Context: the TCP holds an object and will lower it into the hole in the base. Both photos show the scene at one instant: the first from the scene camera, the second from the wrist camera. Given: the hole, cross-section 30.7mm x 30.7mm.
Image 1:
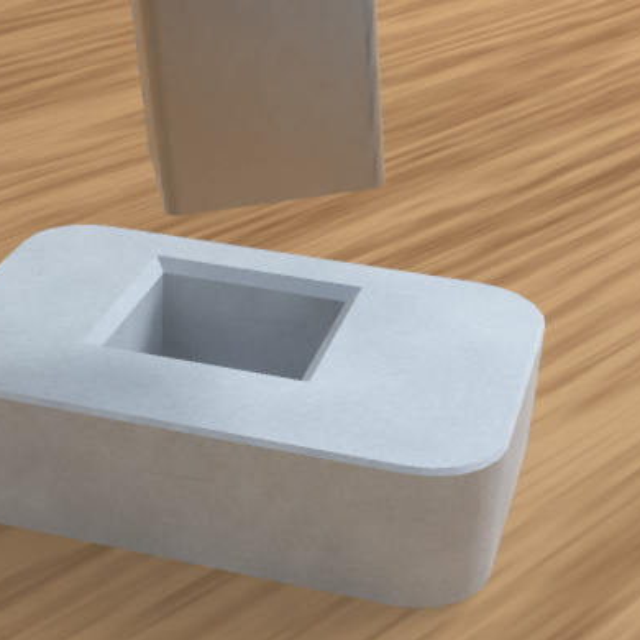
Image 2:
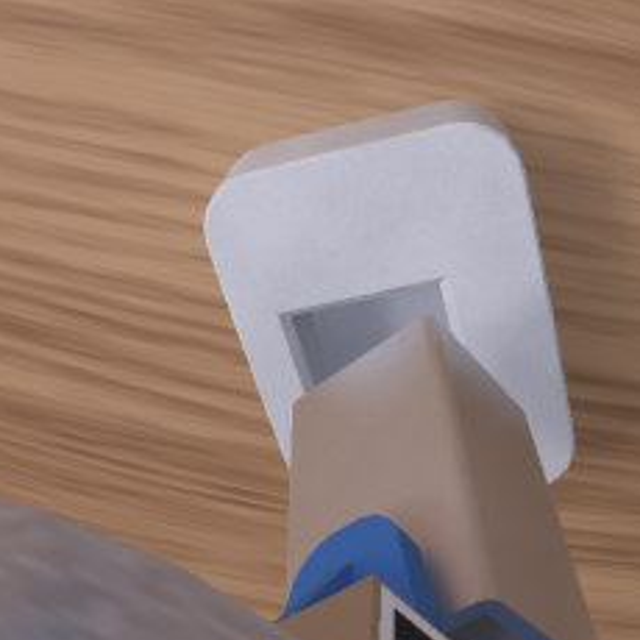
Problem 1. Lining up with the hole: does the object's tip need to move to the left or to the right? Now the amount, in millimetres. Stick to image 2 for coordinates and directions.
5.3 mm left
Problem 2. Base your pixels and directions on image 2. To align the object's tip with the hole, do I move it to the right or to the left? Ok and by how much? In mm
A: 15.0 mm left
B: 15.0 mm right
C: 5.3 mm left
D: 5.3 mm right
C
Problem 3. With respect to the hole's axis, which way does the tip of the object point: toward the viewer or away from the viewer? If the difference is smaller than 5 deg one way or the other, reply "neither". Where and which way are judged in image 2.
toward
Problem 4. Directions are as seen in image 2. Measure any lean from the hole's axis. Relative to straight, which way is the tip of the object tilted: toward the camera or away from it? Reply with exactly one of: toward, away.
toward
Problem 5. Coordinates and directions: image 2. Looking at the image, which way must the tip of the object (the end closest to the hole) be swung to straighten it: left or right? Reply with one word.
right
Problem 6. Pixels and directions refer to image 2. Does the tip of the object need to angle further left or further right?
Further right
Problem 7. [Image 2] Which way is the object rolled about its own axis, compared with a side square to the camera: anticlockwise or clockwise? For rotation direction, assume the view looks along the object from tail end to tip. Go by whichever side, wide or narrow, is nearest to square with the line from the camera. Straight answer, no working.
anticlockwise
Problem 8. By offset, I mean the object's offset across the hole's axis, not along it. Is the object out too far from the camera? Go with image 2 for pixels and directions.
No
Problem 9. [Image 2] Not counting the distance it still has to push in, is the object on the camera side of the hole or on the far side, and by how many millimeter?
On the camera side, 7.3 mm.
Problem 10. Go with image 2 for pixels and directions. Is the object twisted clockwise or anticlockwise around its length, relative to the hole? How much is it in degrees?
24 deg anticlockwise
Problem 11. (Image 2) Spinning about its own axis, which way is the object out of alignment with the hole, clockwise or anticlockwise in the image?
It's out anticlockwise.
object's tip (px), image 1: x=261, y=163
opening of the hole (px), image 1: x=226, y=313
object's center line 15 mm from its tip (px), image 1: x=252, y=60
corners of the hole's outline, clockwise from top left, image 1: x=164, y=261, x=347, y=290, x=298, y=373, x=97, y=338
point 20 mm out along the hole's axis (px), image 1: x=232, y=191
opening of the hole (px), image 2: x=382, y=369
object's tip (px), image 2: x=411, y=413
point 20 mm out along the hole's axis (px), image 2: x=381, y=424
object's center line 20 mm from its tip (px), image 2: x=423, y=496
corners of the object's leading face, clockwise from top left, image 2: x=286, y=405, x=430, y=309, x=530, y=417, x=394, y=499
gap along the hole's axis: 27.6 mm
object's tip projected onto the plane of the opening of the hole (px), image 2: x=408, y=338
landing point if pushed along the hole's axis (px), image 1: x=251, y=338
